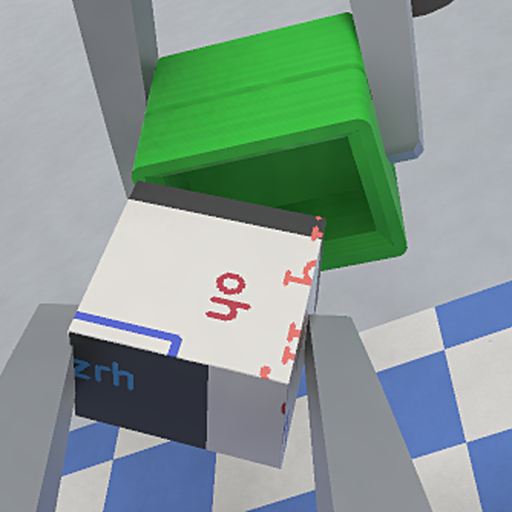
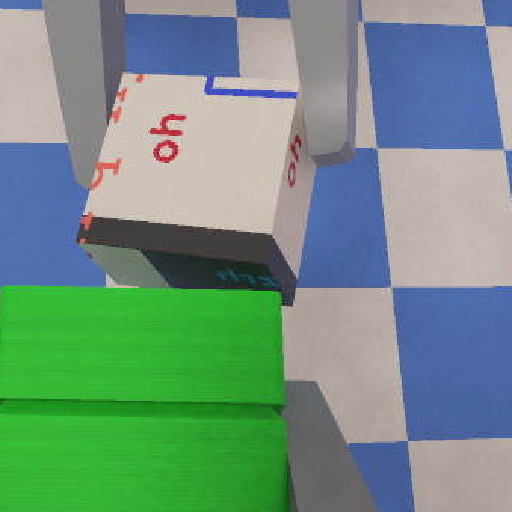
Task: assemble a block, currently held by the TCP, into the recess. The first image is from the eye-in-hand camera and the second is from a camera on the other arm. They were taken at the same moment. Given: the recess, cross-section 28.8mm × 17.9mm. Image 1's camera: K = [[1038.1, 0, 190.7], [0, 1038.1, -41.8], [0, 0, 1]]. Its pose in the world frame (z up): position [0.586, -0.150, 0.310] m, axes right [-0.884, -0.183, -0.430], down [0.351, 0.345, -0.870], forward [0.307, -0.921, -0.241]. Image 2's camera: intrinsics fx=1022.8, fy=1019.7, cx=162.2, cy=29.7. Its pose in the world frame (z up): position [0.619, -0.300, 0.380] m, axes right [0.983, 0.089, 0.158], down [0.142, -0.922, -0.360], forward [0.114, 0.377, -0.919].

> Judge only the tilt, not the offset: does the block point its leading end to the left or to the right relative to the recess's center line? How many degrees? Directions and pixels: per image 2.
12 deg left

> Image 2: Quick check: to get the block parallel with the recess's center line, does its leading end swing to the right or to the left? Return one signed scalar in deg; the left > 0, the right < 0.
-12

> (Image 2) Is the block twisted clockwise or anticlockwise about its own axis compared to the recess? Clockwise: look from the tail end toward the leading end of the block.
Clockwise

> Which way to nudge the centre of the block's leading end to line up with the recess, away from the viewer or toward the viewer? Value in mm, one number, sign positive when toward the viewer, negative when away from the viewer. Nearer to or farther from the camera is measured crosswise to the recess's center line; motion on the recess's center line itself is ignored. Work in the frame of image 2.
-0.3

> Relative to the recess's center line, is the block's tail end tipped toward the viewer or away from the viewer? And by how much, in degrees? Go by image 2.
2 deg away

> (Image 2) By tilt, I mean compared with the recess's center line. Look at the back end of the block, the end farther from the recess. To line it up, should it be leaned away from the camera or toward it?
Toward it
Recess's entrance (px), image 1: [269, 212]
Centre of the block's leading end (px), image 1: [228, 240]
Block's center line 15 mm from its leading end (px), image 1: [202, 320]
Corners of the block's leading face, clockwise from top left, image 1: [137, 179], [326, 217], [317, 300], [139, 261]
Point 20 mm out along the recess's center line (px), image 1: [267, 308]
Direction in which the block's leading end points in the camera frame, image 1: [0.27, -0.50, 0.82]
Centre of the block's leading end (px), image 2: [185, 275]
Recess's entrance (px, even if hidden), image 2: [140, 311]
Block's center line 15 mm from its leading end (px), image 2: [206, 178]
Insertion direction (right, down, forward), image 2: [-0.02, 0.88, -0.47]
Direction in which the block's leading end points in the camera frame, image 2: [-0.22, 0.84, -0.50]
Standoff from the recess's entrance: 5.1 mm
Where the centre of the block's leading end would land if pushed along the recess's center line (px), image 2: [184, 311]
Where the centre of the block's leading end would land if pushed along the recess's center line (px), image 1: [230, 218]

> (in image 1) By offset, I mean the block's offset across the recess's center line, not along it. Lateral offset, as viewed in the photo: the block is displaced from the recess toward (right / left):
Left

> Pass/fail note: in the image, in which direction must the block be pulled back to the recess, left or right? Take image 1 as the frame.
Right
